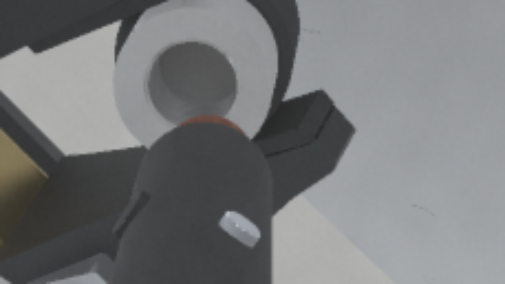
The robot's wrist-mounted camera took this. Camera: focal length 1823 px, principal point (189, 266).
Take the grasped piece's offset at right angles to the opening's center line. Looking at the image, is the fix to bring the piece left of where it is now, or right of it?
The fix is to bring it left.

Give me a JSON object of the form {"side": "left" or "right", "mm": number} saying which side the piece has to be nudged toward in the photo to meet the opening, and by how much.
{"side": "left", "mm": 4}

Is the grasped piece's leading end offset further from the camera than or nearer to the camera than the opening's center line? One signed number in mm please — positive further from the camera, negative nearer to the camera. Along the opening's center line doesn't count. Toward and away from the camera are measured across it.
2

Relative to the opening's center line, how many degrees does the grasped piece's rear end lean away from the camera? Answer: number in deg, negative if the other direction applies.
-2

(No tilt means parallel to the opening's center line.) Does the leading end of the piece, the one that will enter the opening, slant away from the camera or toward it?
away

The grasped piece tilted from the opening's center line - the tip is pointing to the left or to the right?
Left

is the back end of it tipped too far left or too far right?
right

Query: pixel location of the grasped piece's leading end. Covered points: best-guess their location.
(208, 157)

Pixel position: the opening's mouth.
(192, 86)

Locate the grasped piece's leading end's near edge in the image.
(222, 118)

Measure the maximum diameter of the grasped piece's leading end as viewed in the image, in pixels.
86 px

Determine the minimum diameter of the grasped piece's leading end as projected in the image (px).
82 px

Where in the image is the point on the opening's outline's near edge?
(206, 45)

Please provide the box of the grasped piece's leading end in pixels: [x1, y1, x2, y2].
[165, 116, 251, 198]

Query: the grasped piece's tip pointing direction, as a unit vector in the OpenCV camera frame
[0.05, -0.33, 0.94]

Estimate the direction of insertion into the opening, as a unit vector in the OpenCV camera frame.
[0.10, -0.34, 0.93]

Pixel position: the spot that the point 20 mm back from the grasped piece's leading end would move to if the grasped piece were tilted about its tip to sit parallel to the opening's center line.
(186, 226)
